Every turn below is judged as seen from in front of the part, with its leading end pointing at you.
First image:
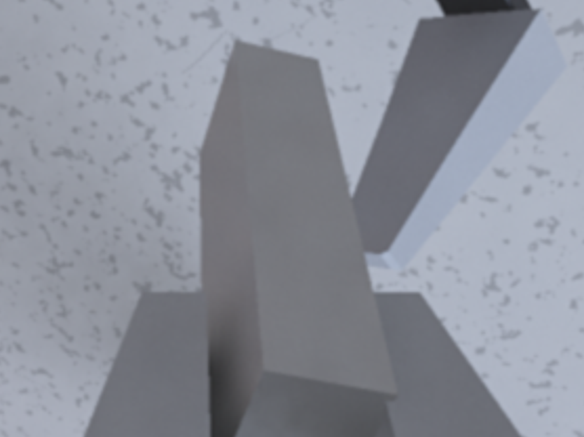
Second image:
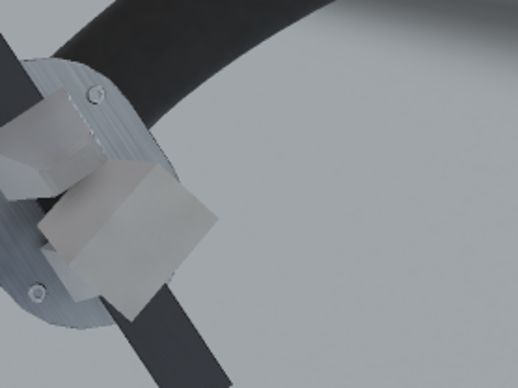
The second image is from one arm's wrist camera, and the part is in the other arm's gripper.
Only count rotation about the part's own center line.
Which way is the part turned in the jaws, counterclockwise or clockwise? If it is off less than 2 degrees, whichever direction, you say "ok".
counterclockwise
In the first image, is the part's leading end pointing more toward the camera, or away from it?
away
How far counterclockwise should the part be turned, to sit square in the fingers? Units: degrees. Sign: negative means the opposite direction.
-14.3
